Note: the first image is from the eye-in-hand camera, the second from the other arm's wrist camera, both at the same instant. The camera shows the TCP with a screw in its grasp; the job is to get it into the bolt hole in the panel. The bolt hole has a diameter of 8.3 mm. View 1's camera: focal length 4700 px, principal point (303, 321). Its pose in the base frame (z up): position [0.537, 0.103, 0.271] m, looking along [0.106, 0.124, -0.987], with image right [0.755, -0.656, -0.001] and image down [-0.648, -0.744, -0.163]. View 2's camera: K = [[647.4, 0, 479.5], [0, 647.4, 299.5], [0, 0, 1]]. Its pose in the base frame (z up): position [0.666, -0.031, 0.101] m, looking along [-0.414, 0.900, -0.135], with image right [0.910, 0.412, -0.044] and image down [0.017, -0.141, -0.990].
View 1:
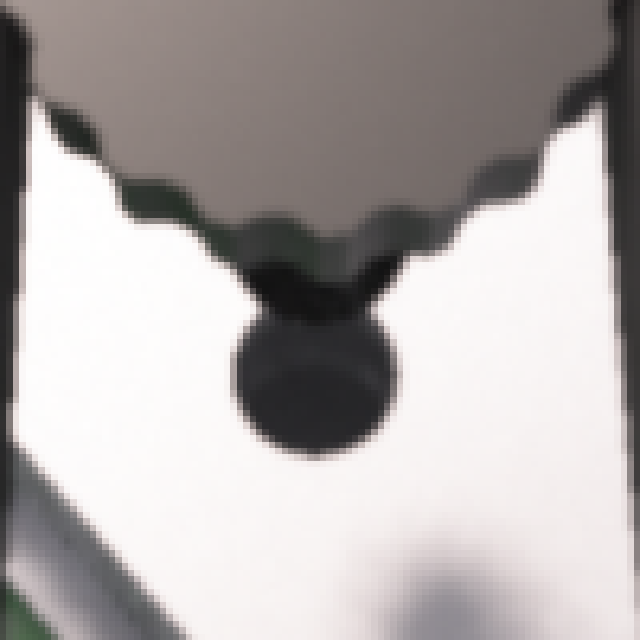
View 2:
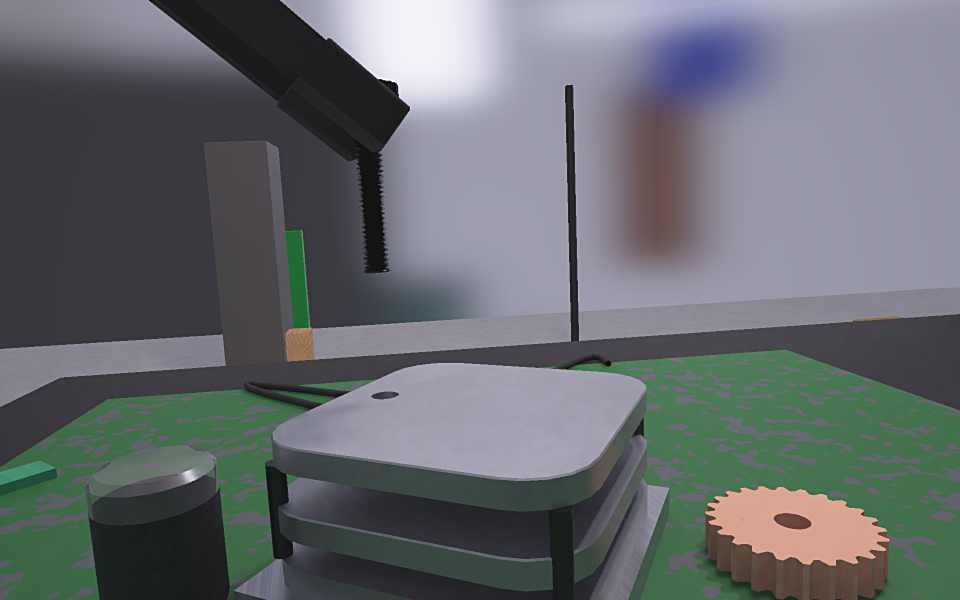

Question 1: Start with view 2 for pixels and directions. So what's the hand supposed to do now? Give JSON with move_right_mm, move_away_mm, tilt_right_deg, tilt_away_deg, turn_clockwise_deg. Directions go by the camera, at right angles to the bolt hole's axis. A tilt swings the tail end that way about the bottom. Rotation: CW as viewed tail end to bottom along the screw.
{"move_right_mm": 0.0, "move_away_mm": 0.0, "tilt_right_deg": 0, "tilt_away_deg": 0, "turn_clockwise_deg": 0}
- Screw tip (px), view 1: (317, 233)
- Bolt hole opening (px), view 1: (315, 374)
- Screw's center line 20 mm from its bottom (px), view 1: (316, 135)
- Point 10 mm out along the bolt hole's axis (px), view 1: (315, 341)
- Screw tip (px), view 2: (376, 272)
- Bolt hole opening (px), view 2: (385, 395)
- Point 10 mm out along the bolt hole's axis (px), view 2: (382, 362)
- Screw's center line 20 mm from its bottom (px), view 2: (372, 203)
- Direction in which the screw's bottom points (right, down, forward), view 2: [0.05, 0.99, 0.13]
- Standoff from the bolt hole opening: 37.2 mm
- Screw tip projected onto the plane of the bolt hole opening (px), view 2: (385, 395)
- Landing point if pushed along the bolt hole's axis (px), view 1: (316, 374)
